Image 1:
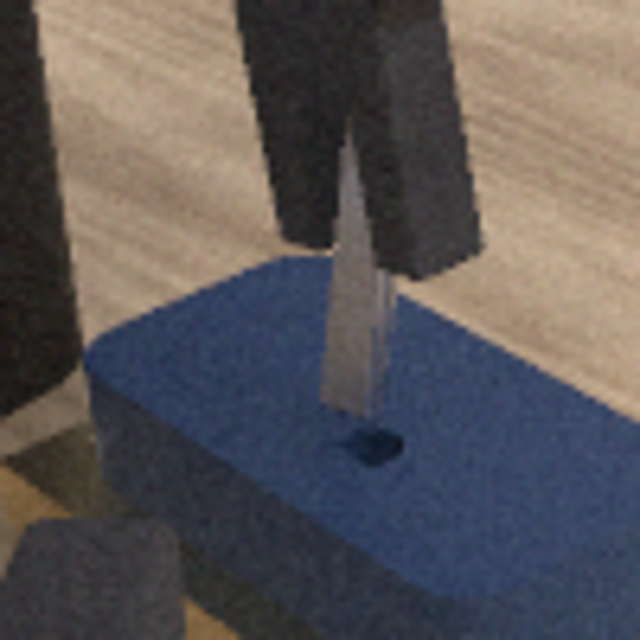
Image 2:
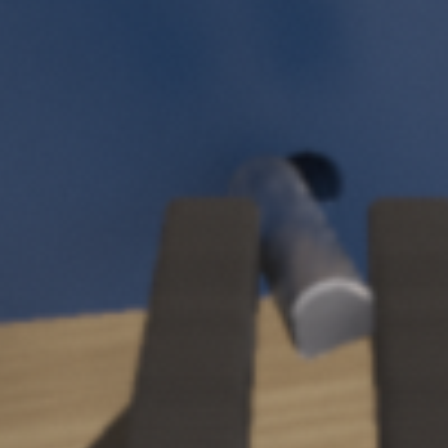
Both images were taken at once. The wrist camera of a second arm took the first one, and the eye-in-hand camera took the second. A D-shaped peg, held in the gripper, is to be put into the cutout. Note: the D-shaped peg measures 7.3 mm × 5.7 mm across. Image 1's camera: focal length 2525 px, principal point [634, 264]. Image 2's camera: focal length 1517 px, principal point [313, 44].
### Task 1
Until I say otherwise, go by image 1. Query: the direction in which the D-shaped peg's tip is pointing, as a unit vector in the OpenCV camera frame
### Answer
[-0.13, 0.92, 0.36]

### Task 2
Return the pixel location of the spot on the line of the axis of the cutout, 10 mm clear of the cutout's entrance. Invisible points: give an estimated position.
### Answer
[361, 370]

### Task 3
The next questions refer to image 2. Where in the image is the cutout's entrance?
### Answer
[304, 187]

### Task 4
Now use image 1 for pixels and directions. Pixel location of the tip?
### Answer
[351, 407]

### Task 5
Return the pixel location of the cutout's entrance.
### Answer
[367, 446]

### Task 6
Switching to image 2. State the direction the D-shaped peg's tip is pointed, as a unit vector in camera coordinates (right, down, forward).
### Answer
[-0.18, -0.20, 0.96]

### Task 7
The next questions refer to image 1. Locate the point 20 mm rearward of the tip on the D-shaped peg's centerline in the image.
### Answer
[368, 244]

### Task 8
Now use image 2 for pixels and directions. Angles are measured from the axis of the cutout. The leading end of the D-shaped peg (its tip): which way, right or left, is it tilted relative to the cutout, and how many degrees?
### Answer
Left, 4°

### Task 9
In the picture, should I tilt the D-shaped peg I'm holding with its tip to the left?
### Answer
No

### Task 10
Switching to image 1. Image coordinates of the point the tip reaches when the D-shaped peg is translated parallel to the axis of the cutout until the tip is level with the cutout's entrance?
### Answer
[353, 426]

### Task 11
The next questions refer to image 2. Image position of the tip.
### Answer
[263, 188]

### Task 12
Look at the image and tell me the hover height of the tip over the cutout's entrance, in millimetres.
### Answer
2.5 mm

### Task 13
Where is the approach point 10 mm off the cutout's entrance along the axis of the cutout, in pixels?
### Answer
[322, 235]

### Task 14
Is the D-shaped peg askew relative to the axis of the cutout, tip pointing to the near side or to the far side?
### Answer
far side

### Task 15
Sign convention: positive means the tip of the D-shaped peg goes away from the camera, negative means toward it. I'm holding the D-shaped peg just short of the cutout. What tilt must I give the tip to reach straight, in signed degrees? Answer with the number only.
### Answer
-11

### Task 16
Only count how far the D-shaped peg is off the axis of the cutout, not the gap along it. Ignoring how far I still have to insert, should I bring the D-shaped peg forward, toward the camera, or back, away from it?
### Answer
I should bring it back.

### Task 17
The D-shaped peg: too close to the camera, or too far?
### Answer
Too close

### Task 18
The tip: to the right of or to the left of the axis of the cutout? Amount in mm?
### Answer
left, 4.0 mm

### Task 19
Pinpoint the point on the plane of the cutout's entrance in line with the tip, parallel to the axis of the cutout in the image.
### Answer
[260, 177]

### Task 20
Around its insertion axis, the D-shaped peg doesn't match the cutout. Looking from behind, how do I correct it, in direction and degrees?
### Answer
Clockwise by 17°

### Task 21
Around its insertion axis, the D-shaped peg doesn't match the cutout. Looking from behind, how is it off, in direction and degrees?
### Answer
Counter-clockwise by 17°

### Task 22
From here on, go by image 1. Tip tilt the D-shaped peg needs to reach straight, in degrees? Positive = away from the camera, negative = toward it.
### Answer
+6°

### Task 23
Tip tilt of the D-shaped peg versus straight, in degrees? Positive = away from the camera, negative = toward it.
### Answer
-6°
